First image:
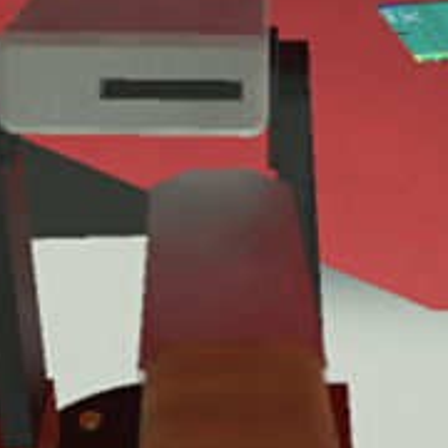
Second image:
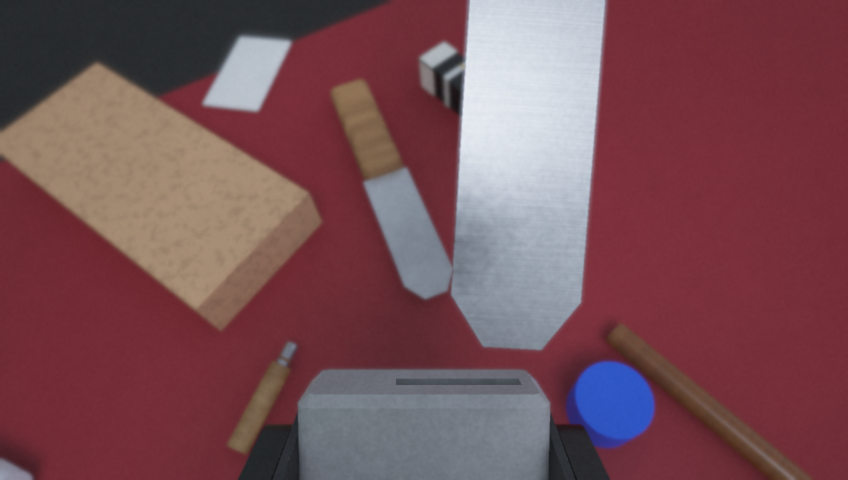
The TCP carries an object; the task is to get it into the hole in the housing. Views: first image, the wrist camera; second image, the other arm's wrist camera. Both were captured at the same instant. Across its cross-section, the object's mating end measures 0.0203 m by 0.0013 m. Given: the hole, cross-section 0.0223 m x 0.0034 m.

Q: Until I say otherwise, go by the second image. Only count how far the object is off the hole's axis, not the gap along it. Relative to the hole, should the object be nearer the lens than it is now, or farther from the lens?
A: Farther
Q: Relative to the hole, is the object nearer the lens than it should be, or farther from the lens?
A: Nearer
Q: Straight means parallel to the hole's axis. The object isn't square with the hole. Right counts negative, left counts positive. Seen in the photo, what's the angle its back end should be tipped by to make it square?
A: 3°
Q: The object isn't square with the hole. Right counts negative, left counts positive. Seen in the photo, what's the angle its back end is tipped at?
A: -3°
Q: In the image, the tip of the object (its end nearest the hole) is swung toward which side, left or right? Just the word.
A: left
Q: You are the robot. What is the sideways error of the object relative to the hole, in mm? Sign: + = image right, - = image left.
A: +9.0 mm
